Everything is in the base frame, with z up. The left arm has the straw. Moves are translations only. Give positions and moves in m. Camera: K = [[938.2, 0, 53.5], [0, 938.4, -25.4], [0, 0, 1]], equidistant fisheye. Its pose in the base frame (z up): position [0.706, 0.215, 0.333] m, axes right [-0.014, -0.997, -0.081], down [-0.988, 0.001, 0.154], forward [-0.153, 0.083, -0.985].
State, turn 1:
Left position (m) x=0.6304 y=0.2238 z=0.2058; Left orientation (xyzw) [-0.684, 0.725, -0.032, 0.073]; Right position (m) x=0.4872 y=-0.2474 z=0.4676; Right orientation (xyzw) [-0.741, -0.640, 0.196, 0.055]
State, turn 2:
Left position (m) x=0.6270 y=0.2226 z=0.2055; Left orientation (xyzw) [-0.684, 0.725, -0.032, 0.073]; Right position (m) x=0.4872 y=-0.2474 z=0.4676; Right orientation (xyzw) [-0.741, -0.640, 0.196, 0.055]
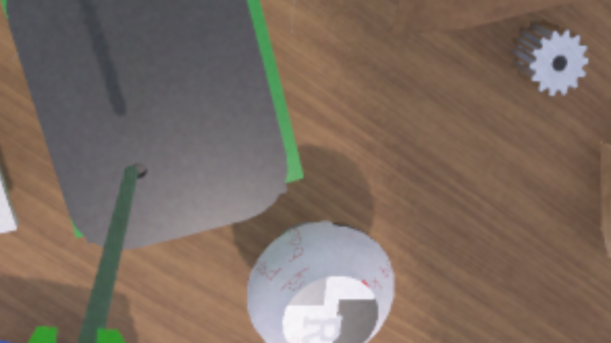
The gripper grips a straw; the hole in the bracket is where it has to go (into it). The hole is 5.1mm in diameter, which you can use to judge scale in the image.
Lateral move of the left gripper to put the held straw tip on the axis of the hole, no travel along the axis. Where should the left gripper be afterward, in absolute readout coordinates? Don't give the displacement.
x=0.6204 y=0.2203 z=0.2055

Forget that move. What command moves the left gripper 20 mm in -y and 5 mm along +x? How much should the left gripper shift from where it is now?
x=0.0050 y=-0.0200 z=0.0000

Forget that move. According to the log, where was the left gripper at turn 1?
x=0.6304 y=0.2238 z=0.2058
